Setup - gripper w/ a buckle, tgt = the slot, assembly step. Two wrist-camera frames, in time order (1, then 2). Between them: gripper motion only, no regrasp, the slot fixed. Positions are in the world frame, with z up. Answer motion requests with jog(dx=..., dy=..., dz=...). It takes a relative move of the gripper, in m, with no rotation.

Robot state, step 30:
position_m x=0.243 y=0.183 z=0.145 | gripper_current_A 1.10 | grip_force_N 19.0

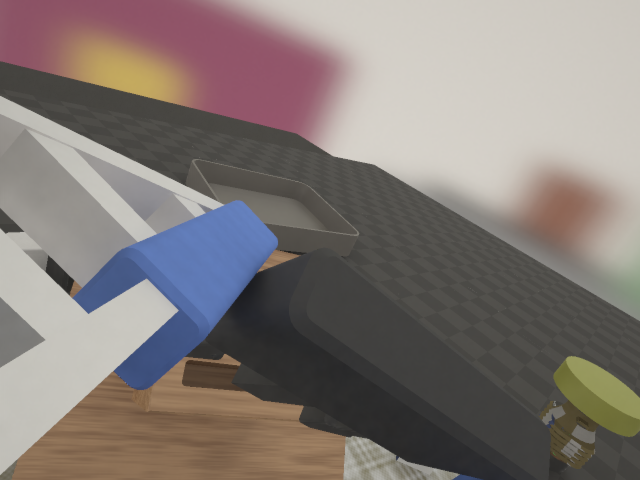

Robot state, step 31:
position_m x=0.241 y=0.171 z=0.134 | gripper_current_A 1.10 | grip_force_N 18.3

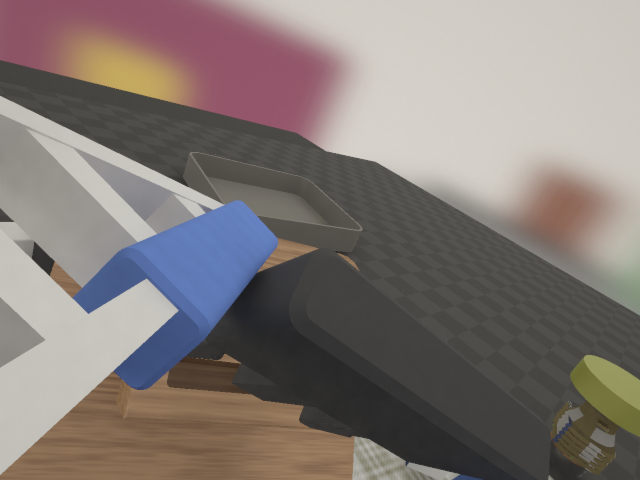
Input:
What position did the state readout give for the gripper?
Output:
x=0.241 y=0.171 z=0.134
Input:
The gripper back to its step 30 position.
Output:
jog(dx=0.002, dy=0.012, dz=0.011)
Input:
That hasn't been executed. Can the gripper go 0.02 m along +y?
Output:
jog(dx=0.000, dy=0.020, dz=0.000)
